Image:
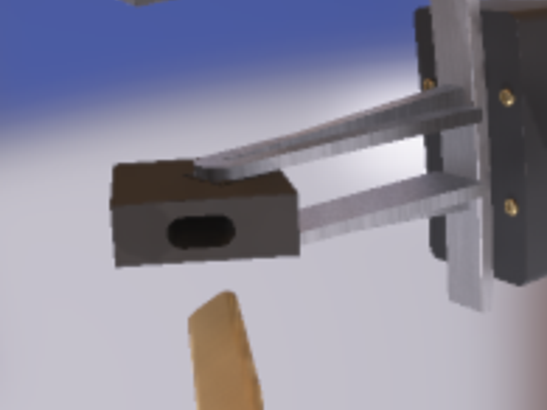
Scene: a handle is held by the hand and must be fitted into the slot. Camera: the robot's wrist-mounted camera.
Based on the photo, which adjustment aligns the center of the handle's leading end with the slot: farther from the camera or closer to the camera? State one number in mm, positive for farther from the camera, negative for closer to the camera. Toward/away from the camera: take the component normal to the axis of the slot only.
-15
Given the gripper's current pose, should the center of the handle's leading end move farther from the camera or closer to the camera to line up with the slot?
Closer
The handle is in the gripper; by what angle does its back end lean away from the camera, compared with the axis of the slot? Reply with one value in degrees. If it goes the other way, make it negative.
0
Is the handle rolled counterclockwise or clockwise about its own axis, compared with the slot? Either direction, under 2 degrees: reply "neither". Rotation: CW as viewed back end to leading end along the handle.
Counterclockwise
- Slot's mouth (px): (201, 232)
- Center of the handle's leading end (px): (211, 305)
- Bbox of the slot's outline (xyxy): [166, 214, 235, 249]
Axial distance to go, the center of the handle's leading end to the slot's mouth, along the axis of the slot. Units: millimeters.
Can't tell exactly from nearly end-on: roughly 7 to 34 mm. A side view would help.
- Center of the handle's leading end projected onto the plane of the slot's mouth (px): (208, 291)
